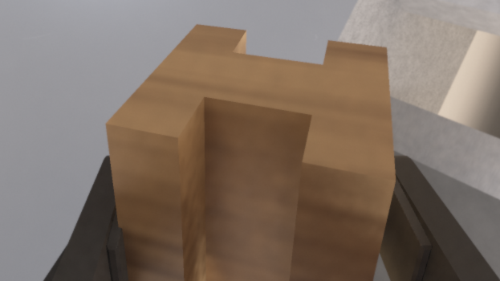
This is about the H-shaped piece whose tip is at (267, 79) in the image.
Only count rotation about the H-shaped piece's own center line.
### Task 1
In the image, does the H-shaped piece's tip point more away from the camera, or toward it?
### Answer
Toward

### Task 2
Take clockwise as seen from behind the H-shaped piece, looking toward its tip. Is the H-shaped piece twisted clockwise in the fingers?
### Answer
No

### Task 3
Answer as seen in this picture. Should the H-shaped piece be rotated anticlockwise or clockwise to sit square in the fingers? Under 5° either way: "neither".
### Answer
Anticlockwise
